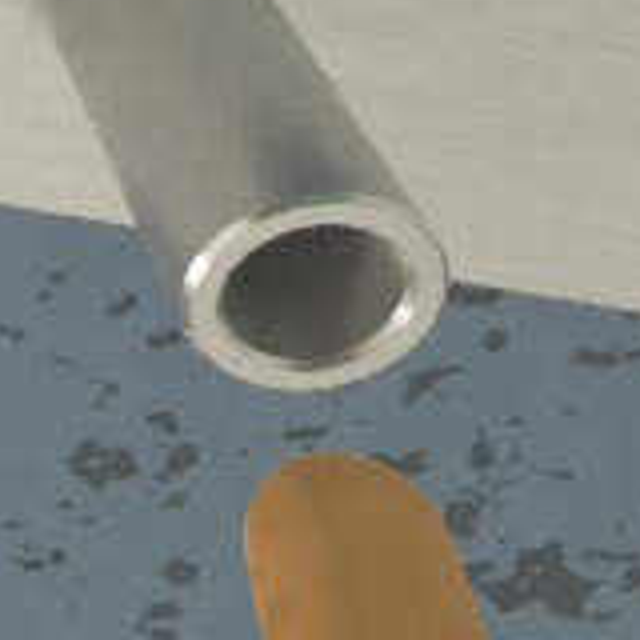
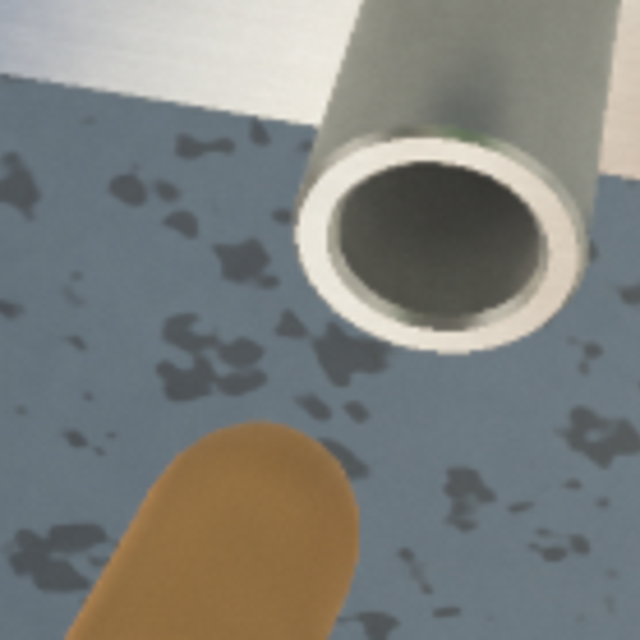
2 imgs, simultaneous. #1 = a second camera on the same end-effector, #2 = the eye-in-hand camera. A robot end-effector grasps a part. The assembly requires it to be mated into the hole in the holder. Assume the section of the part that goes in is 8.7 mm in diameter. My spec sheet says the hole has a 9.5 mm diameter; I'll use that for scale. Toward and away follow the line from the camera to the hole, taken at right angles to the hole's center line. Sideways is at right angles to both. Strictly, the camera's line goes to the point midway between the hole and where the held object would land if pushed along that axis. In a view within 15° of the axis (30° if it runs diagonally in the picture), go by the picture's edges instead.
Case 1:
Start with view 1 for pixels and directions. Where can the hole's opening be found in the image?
(316, 299)
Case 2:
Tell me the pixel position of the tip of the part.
(327, 477)
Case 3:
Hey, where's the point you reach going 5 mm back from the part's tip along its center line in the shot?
(353, 570)
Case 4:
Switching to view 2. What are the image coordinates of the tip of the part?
(293, 453)
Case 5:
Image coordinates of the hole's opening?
(437, 248)
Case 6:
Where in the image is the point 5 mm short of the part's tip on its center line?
(239, 560)
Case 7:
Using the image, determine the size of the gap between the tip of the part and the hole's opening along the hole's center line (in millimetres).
11.1
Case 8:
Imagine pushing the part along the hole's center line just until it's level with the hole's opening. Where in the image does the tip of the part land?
(351, 249)
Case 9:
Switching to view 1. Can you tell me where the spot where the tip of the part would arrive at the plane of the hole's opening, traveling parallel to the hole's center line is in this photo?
(238, 300)
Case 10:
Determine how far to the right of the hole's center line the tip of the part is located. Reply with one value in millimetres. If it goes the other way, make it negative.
-3.6
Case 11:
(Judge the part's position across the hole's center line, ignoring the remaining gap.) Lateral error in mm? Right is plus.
-3.6 mm
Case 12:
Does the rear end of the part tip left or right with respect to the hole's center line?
Left
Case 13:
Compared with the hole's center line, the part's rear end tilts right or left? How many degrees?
9° left
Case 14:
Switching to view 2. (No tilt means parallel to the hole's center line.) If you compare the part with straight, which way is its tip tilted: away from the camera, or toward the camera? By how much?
Toward the camera, 3 degrees
